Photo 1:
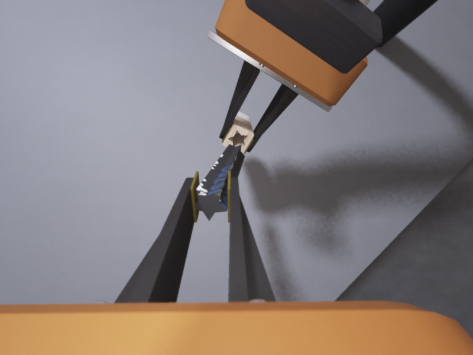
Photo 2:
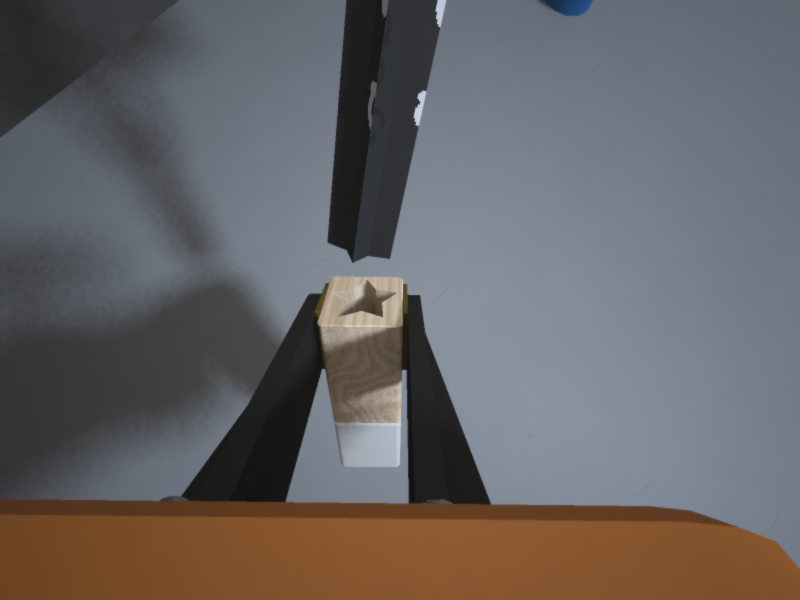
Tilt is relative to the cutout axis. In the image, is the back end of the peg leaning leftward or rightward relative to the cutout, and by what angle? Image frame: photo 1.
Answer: Leftward, 8°

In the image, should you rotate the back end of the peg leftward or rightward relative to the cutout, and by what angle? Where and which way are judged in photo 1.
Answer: Rightward, 8°

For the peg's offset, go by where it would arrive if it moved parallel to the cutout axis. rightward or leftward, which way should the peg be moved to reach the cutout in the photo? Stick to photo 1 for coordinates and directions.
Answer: rightward

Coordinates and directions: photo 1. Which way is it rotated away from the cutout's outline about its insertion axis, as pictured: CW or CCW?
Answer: CCW

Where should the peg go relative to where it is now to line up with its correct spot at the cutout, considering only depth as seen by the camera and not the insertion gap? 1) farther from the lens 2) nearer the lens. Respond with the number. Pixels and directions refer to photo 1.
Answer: 2

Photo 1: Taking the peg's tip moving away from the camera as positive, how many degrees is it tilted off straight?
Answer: 8°

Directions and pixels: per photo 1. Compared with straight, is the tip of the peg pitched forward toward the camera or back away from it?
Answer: The tip is pitched back away from the camera.
